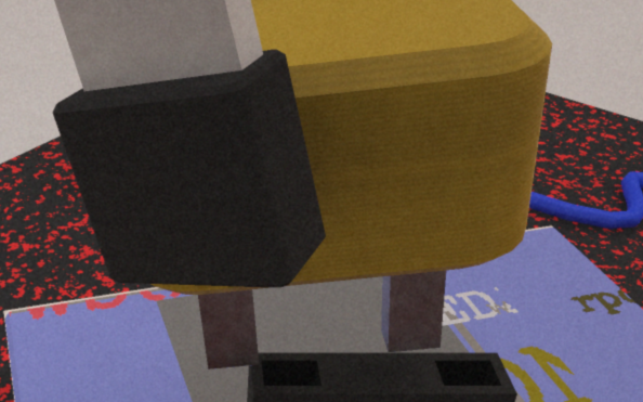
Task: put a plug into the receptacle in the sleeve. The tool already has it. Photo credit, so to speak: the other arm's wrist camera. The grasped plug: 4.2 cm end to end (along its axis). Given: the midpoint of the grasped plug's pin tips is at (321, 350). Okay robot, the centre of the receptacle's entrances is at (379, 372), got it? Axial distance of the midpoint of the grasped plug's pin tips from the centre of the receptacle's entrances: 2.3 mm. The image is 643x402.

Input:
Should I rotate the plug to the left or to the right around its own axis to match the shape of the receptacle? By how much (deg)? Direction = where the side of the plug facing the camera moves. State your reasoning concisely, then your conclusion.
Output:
Across its leading end, its midline runs from (208, 361) to (435, 339)
Matched to the receptacle, that would run from (208, 360) to (436, 340)
So it's rolled about 1° to the right
Answer: left, 1°
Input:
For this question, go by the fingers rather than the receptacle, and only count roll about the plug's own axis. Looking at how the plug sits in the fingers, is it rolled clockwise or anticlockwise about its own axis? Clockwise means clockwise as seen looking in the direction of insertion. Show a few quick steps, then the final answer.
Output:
Across its leading end, its midline runs from (208, 361) to (435, 339)
Square in the fingers, that would run from (219, 323) to (435, 380)
So it's rolled about 29° anticlockwise
Answer: anticlockwise
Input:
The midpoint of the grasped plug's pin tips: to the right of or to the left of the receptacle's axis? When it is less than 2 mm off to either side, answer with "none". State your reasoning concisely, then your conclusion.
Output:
Leading end at (321, 350), receptacle at (379, 372)
Gap along the axis ≈ 2.3 mm
Pushed straight in, it lands at (319, 364)
Its miss has a component of 60.3 px to the left
Scale that way ≈ 8.17 px/mm
Offset = 60.3 / 8.17 = 7.4 mm
Answer: left
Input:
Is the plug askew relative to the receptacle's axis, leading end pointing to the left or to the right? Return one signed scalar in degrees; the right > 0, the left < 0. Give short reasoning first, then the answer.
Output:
Leading end at (321, 350)
30 mm back along its center line: (314, 135)
If it were straight, that would be at (346, 129)
The difference has a component of 30.2 px to the left
At about 9.7 px/mm, that's 30.2 / 9.7 = 3.1 mm
Its rear end leans asin(3.1 / 30) = 6° that way, so its leading end points to the right
Answer: 6
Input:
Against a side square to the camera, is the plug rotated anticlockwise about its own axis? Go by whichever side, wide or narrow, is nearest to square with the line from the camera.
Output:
yes
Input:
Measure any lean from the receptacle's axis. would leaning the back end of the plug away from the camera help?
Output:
yes
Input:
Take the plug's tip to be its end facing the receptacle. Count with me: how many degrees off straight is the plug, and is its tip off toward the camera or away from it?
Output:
3 degrees, away from the camera.
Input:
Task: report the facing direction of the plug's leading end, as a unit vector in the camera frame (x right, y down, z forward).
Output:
[0.11, 0.82, 0.57]
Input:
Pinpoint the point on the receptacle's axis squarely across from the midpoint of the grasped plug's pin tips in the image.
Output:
(381, 358)
